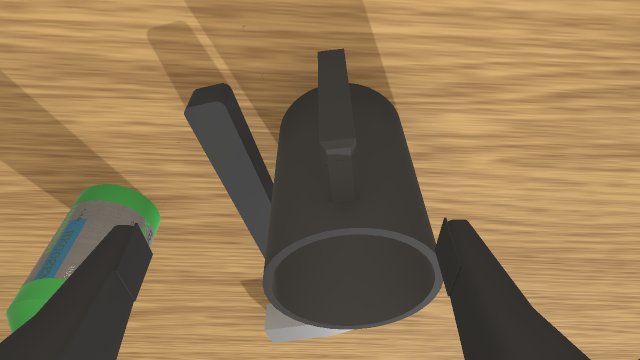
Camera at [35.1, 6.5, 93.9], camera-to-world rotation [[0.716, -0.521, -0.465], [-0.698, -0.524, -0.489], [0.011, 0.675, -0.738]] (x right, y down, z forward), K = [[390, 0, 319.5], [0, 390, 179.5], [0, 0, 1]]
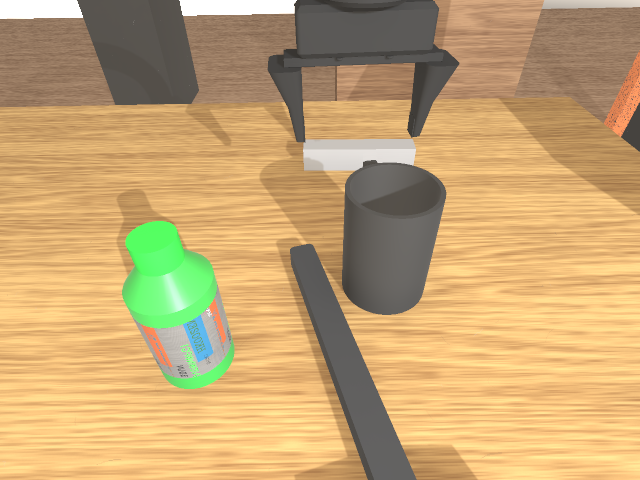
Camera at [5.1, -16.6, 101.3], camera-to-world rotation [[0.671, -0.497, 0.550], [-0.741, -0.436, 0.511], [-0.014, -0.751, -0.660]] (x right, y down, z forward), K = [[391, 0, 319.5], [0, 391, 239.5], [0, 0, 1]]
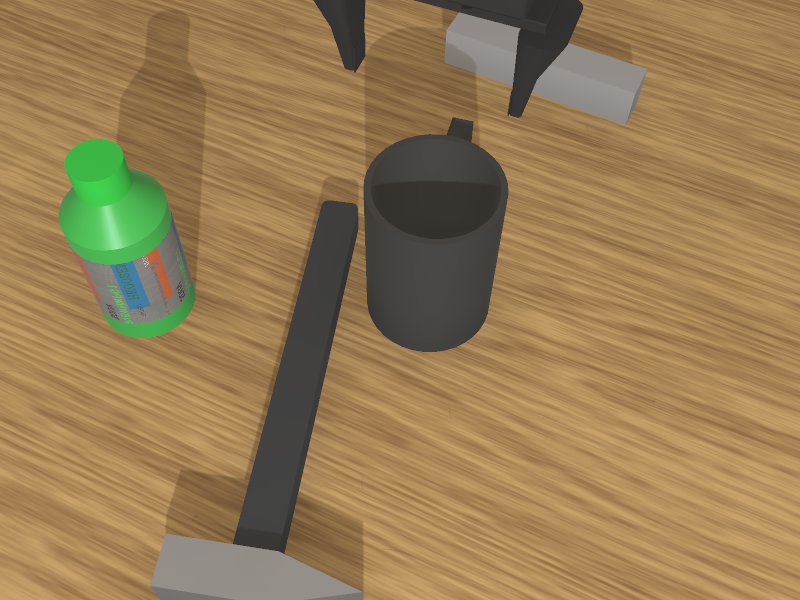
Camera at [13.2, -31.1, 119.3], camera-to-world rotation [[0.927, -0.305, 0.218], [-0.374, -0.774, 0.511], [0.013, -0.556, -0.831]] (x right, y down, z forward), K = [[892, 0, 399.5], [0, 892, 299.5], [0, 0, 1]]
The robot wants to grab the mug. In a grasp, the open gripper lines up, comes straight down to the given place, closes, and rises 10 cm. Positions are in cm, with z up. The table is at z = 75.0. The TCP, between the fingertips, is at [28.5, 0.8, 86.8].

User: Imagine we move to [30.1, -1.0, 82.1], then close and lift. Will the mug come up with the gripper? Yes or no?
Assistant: Yes
